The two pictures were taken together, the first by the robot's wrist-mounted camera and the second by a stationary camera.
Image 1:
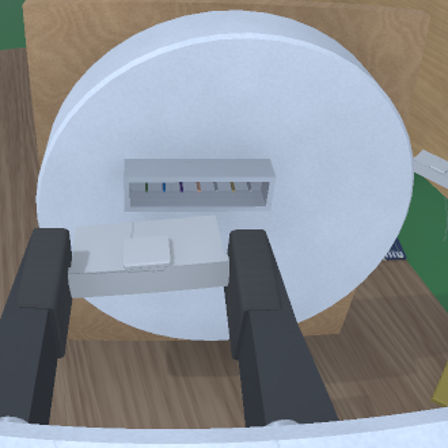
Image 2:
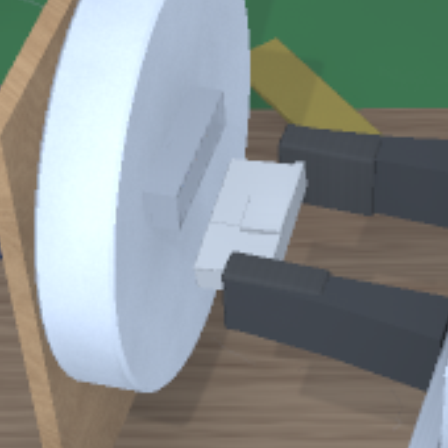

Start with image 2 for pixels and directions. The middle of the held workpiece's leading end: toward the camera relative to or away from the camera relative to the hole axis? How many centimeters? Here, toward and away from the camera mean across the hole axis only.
toward, 0.5 cm
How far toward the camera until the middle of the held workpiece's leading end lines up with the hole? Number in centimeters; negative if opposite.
-0.5
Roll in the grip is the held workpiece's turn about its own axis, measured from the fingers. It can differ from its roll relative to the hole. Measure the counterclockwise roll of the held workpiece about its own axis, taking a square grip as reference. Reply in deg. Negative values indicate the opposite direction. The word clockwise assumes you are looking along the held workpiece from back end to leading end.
+5
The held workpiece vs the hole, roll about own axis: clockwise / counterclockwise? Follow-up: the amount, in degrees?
counterclockwise, 5°
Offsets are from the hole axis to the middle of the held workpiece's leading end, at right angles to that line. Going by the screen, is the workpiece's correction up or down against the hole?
The correction is up on the screen.
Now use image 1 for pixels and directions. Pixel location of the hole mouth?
(199, 194)
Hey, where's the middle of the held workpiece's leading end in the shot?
(146, 231)
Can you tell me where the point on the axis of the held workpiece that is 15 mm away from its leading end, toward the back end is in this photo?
(148, 274)
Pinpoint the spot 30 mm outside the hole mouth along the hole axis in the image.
(211, 286)
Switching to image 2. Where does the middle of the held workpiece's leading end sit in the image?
(214, 222)
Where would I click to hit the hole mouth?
(201, 159)
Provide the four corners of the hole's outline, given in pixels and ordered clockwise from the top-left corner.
(221, 98), (224, 124), (180, 222), (178, 197)
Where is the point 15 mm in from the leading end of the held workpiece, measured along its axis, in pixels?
(279, 229)
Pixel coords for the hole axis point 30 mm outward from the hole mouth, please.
(331, 179)
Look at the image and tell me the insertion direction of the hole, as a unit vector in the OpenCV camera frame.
[-0.96, -0.19, 0.21]
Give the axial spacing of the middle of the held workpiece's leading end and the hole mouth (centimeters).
0.6 cm
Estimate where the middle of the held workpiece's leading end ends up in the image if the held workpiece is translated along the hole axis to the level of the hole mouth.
(187, 217)
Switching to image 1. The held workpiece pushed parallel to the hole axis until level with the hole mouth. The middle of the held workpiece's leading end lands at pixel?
(146, 214)
